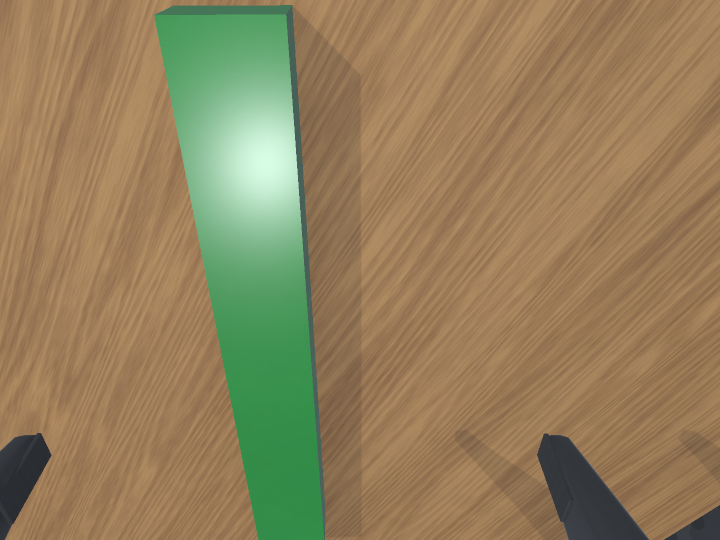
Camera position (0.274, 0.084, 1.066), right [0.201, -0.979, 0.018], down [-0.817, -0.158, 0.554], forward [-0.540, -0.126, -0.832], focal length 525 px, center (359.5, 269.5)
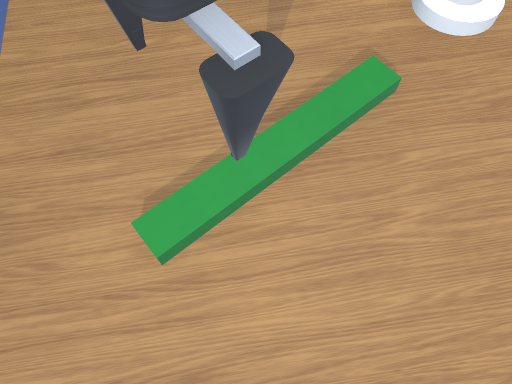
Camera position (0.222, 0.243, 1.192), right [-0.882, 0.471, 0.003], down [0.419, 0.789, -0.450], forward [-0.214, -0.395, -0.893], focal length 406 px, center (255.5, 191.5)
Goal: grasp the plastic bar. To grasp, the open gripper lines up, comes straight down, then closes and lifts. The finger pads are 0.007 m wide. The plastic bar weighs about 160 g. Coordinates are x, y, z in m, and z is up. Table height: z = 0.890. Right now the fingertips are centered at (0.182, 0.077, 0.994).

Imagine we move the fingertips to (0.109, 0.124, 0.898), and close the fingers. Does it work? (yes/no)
no

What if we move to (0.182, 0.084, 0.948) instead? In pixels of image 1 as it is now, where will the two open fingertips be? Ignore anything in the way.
(98, 303) and (466, 305)
